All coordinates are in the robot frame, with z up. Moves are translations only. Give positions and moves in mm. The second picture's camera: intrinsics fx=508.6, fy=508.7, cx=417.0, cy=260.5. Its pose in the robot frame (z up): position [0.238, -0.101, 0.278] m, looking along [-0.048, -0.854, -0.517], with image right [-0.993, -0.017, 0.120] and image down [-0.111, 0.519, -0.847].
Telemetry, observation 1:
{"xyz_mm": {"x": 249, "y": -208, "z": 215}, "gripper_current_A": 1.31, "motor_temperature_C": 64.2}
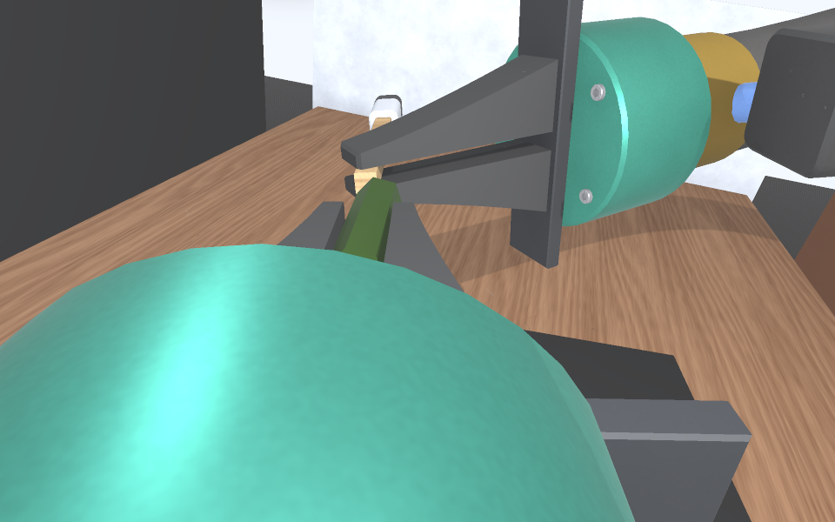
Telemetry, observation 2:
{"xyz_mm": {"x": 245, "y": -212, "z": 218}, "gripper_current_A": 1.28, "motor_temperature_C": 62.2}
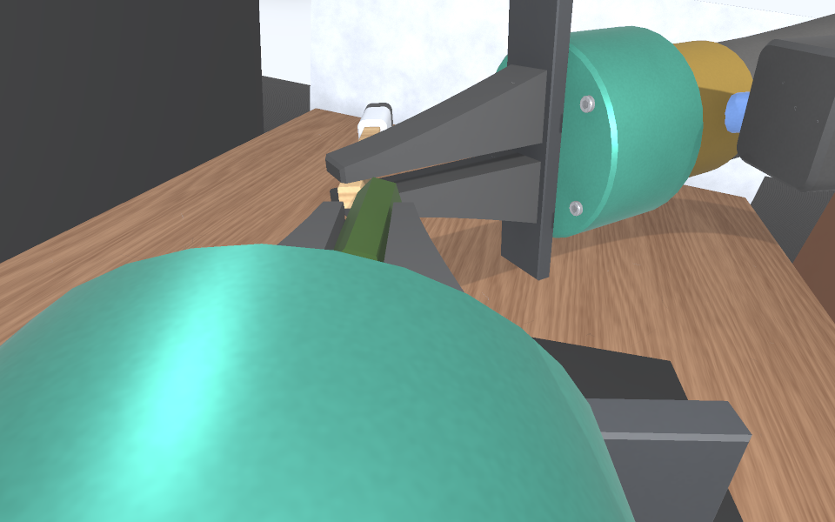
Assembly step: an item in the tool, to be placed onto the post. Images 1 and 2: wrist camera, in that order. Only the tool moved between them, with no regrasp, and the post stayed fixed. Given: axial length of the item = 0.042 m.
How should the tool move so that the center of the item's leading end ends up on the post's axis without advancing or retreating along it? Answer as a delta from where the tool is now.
{"x": 8, "y": 0, "z": -1}
